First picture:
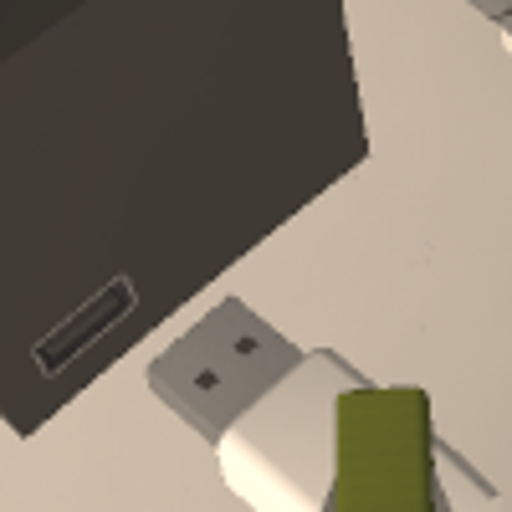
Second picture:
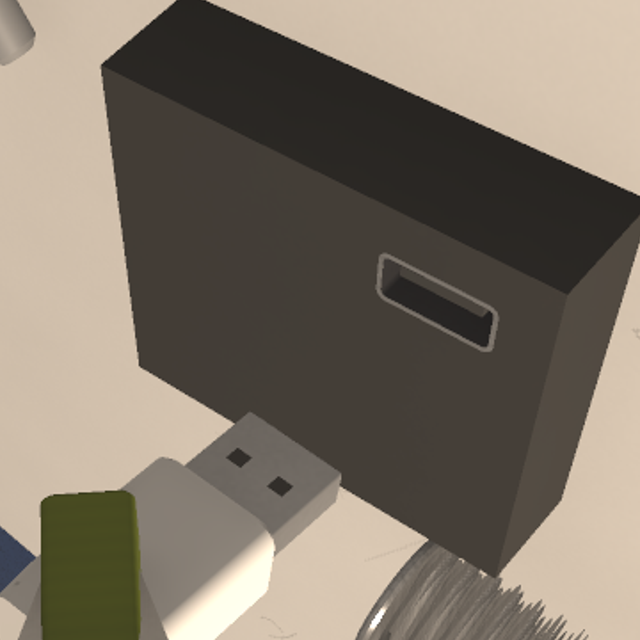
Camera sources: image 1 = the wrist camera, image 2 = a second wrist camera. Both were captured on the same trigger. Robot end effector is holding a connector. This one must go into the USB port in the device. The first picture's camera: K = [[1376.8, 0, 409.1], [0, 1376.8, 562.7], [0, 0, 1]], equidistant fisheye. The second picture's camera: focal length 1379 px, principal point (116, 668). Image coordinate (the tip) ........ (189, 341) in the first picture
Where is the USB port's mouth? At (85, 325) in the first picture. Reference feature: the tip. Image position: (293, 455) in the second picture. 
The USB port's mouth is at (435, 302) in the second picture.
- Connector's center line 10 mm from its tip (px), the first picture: (259, 400)

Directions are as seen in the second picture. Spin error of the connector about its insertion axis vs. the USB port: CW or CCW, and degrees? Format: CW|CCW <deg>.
CW 2

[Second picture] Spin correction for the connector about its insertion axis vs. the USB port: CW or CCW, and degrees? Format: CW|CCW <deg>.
CCW 2
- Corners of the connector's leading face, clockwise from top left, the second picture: (250, 409), (343, 472), (337, 501), (246, 439)

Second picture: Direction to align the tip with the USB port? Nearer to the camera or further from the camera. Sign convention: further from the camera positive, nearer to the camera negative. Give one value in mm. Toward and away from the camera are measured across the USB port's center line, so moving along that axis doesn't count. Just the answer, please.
-9.8
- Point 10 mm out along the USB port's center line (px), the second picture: (375, 366)
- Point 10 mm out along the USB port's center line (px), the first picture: (139, 374)
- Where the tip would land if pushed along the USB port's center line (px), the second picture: (395, 348)
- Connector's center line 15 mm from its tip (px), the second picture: (194, 540)

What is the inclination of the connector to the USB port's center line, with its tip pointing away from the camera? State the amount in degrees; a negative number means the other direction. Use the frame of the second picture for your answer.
5

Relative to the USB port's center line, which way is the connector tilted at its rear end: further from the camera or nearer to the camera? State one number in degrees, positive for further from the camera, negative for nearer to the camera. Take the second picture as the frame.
-5
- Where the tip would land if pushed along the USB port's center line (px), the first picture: (88, 255)
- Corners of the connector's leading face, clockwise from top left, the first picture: (142, 368), (231, 292), (235, 316), (149, 390)

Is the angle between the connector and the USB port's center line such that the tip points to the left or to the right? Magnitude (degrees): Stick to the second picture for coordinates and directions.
5 degrees right

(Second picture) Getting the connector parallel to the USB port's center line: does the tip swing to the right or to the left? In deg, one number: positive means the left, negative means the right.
5

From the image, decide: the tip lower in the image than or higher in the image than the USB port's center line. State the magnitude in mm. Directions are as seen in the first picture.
6.0 mm higher

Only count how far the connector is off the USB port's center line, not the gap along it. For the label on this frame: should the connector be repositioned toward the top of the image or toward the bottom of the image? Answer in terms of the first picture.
Bottom
